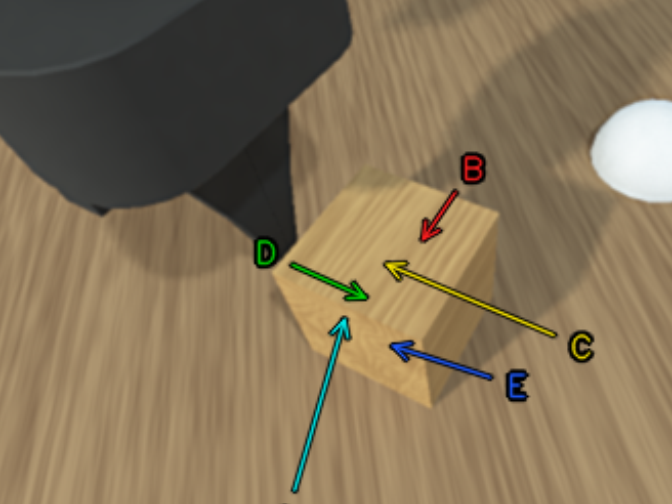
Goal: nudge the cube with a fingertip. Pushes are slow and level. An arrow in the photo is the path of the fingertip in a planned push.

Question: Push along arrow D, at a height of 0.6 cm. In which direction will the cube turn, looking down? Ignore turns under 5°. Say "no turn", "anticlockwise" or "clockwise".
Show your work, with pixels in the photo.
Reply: The push goes from [292, 264] to [364, 297].
In the photo, it goes mostly right.
The center of mass is at [398, 286]. Projected to the push's height, it's at [403, 315].
The push's line passes through the center of mass.
Pushing right, through the center of mass, slides it with almost no turn.
Answer: no turn
